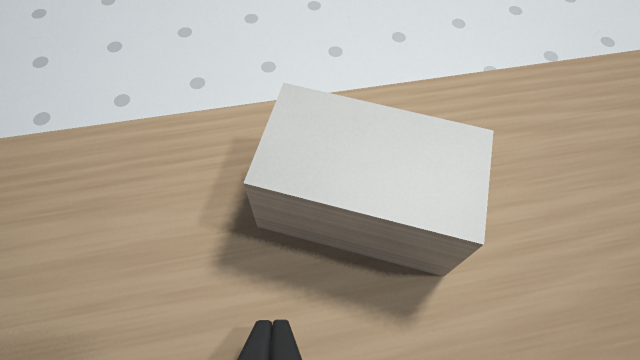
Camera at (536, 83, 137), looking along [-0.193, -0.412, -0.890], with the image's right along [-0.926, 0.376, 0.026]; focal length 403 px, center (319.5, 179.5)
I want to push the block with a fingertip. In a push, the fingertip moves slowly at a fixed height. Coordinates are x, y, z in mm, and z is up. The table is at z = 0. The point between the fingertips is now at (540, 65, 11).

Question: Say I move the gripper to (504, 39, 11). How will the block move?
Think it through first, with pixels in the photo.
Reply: The push goes from (272, 330) to (349, 213).
In the photo, it goes mostly up.
The center of mass is at (366, 182). Projected to the push's height, it's at (363, 191).
The push's line passes through the center of mass.
Pushing up, through the center of mass, slides it with almost no turn.
Answer: It slides along with almost no turn.

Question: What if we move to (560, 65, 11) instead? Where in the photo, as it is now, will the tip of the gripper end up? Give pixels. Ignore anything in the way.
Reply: (207, 357)

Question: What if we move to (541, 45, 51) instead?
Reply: (225, 221)
